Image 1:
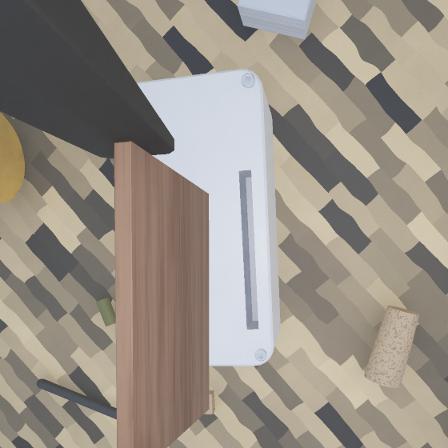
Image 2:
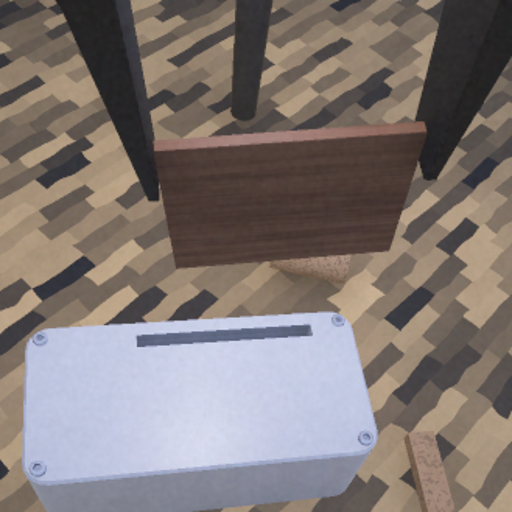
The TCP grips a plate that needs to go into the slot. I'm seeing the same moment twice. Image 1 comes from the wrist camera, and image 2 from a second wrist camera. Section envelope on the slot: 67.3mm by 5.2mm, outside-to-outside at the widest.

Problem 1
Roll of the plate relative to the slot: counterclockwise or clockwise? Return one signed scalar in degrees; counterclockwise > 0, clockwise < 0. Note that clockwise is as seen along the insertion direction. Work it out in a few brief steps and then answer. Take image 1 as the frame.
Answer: Across its leading end, its midline runs from (203, 194) to (203, 408)
Matched to the slot, that would run from (200, 194) to (207, 408)
So it's rolled about 2° clockwise
Final answer: -2
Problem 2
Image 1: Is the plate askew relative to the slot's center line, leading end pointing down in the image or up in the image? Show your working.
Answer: Leading end at (203, 302)
30 mm back along its center line: (164, 307)
If it were straight, that would be at (173, 320)
The difference has a component of 12.7 px up in the image
At about 4.12 px/mm, that's 12.7 / 4.12 = 3.1 mm
Its back end leans asin(3.1 / 30) = 6° that way, so its leading end points down in the image
Final answer: down
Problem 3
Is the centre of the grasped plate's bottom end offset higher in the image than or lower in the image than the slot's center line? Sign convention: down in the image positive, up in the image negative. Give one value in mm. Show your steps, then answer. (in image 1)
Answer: Leading end at (203, 302), slot at (248, 251)
Gap along the axis ≈ 55.6 mm
Pushed straight in, it lands at (234, 283)
Its miss has a component of 32.2 px down in the image
Scale that way ≈ 2.33 px/mm
Offset = 32.2 / 2.33 = 13.8 mm
Final answer: 13.8
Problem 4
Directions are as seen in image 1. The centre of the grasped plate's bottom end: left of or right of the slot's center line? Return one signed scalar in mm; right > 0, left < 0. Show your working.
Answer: Leading end at (203, 302), slot at (248, 251)
Gap along the axis ≈ 55.6 mm
Pushed straight in, it lands at (234, 283)
Its miss has a component of 14.4 px left
Scale that way ≈ 2.3 px/mm
Offset = 14.4 / 2.3 = 6.3 mm
Final answer: -6.3
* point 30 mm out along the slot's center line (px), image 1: (237, 254)
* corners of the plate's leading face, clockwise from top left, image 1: (197, 194), (209, 194), (209, 408), (198, 407)
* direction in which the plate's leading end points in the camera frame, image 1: [0.26, -0.04, 0.97]
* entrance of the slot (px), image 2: (226, 335)
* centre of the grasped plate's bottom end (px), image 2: (282, 255)
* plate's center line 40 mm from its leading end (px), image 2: (289, 164)
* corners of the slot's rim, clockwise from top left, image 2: (136, 335), (310, 324), (312, 335), (137, 347)
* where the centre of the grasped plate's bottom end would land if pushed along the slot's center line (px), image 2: (263, 348)
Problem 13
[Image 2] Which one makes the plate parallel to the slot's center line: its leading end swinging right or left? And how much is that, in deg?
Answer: left, 5°
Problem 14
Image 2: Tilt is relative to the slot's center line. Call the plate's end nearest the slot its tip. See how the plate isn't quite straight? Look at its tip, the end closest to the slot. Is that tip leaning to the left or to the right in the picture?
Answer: Right
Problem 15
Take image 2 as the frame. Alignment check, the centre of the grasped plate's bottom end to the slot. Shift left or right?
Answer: left
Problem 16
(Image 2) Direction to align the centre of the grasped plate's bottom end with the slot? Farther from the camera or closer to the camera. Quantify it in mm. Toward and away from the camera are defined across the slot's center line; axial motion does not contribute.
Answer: farther, 3.2 mm
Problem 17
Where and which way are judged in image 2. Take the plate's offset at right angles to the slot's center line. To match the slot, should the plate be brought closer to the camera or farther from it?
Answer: Farther
